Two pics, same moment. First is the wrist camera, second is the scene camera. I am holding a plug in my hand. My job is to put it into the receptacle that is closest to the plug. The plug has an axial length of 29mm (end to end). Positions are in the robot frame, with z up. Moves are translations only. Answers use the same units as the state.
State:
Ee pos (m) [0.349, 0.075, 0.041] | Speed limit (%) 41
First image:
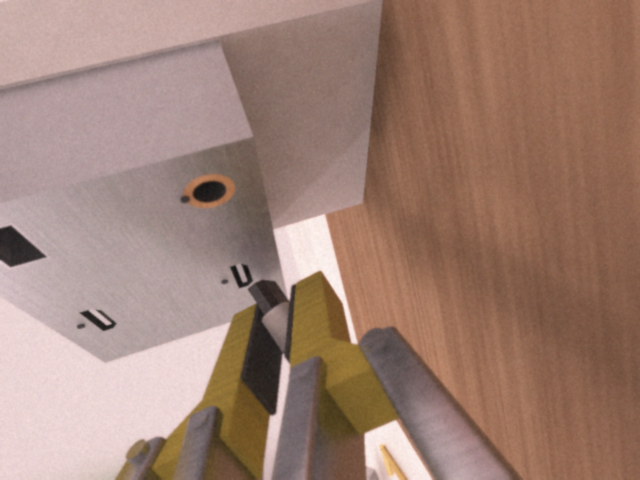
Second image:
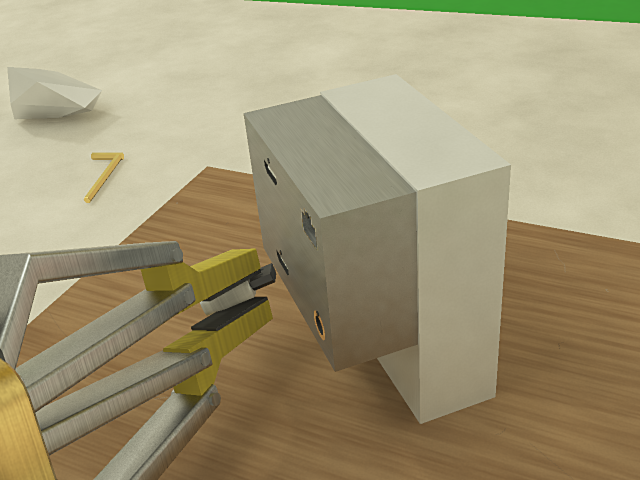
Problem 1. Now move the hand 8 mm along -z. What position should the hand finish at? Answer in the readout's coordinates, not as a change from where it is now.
[0.349, 0.075, 0.033]
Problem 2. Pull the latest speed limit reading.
41%
